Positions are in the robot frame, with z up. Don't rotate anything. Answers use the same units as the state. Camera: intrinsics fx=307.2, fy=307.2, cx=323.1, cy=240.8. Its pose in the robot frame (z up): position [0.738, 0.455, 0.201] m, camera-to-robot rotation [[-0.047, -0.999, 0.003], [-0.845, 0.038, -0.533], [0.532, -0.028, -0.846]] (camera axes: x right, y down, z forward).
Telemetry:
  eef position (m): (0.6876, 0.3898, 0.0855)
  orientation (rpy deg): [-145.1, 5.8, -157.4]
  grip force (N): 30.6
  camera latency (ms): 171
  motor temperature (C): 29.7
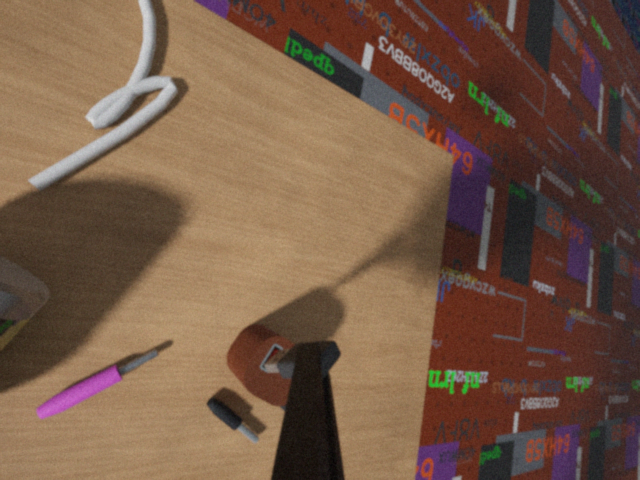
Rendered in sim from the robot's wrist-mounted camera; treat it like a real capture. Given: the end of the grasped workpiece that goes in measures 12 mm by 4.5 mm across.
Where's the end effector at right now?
(0.6876, 0.3898, 0.0855)
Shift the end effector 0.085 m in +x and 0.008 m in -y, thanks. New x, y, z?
(0.7726, 0.3818, 0.0855)
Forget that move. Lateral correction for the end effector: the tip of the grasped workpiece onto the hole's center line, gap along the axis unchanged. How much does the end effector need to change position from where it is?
(-0.0026, -0.0032, 0.0000)
